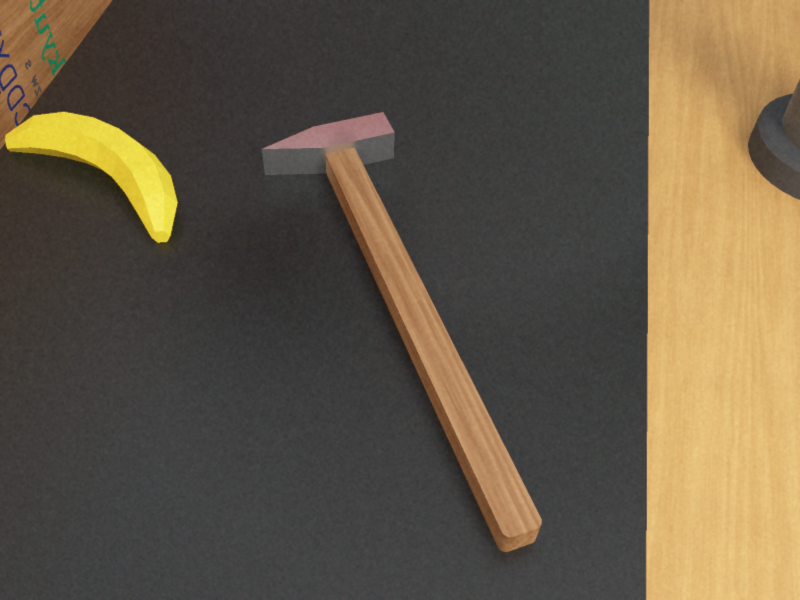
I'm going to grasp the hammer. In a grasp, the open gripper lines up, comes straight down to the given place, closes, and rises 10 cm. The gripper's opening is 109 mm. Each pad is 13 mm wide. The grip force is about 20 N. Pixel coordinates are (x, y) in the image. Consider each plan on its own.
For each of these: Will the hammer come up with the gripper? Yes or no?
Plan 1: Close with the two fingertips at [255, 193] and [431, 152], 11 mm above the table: Yes
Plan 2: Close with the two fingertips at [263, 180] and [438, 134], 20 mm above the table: No
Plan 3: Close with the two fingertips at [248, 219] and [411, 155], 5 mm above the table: Yes
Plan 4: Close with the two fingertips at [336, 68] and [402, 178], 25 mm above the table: No
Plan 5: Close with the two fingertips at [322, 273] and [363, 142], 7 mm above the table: No
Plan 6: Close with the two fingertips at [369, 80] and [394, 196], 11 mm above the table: Yes
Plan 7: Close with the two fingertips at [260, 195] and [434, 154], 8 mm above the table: Yes
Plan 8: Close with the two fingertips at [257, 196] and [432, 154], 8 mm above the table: Yes
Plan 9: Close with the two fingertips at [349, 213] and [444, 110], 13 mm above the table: No
